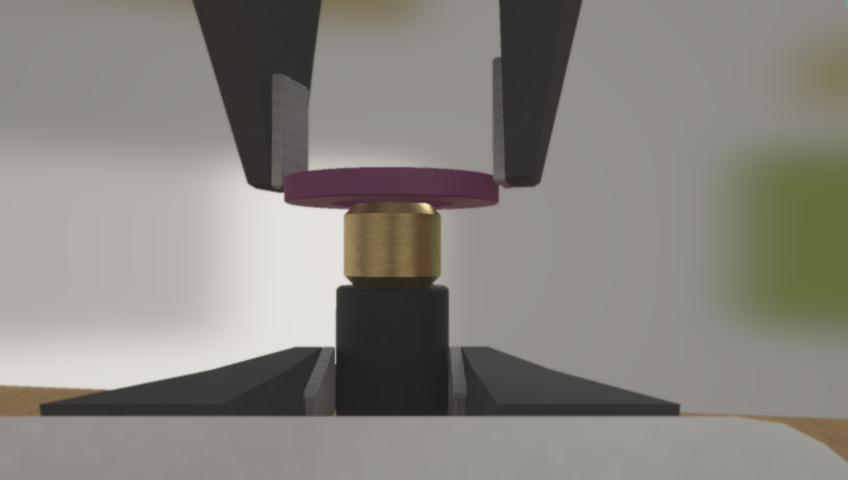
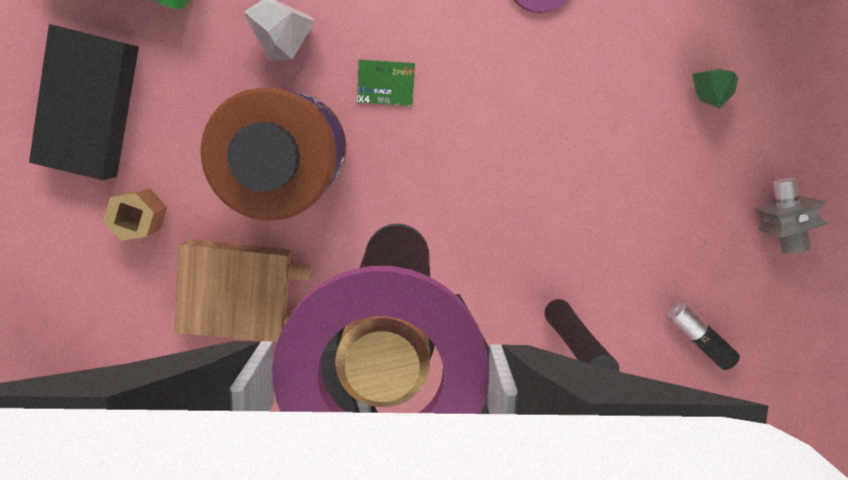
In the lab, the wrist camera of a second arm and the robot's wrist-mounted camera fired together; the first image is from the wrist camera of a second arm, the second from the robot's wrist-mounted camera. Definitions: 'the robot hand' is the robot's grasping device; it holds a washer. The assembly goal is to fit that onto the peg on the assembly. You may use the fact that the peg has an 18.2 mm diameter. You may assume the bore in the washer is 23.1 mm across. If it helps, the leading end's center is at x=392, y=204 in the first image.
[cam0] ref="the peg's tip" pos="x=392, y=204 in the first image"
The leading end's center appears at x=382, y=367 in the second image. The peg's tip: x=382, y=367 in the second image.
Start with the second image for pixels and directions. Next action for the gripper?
It's lined up and straight, so push it straight on.
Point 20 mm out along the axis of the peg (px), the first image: x=392, y=98
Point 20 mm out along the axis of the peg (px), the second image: x=375, y=413
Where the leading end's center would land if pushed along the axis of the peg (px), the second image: x=382, y=367
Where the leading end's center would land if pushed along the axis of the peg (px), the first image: x=392, y=204

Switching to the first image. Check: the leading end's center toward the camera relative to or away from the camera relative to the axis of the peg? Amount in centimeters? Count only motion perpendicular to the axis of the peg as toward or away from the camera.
0.0 cm
